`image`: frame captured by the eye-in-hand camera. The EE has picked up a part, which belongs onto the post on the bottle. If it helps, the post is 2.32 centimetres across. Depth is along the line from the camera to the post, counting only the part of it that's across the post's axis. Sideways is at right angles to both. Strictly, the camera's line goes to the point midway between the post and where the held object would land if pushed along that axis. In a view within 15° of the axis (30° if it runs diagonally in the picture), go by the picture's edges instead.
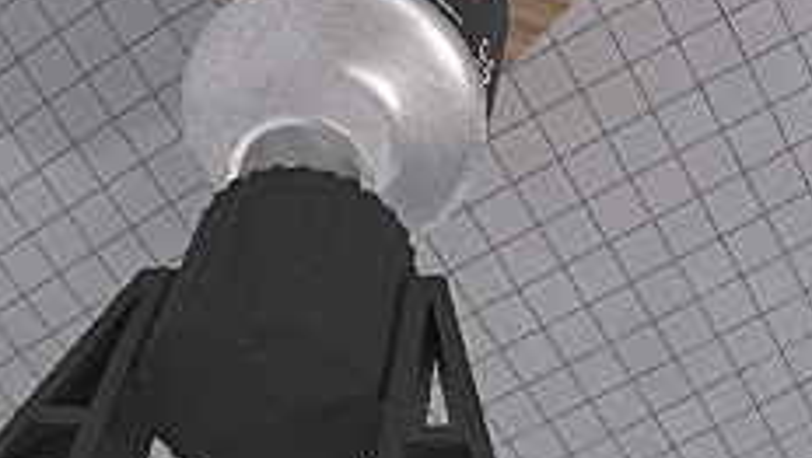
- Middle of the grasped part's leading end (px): [305, 259]
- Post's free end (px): [299, 184]
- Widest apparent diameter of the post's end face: 147 px
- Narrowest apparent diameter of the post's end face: 129 px
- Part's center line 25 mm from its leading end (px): [265, 397]
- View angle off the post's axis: 29 degrees
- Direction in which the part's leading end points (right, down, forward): [-0.04, -0.61, 0.79]
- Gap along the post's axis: 27.6 mm
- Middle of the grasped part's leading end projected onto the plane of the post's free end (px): [344, 166]
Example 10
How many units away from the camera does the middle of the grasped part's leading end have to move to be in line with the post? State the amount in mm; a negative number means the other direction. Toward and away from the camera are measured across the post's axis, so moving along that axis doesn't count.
5.9
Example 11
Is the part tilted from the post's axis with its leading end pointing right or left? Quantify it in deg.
Left, 4 degrees
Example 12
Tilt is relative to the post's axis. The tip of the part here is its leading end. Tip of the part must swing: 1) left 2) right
2
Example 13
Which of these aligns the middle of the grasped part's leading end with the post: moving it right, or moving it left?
Left
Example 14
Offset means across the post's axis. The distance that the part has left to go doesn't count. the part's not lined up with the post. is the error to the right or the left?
to the right
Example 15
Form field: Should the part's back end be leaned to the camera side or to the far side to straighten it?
The back end should be leaned 8° to the camera side.
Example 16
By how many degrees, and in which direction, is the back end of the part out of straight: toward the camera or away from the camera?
8°, away from the camera
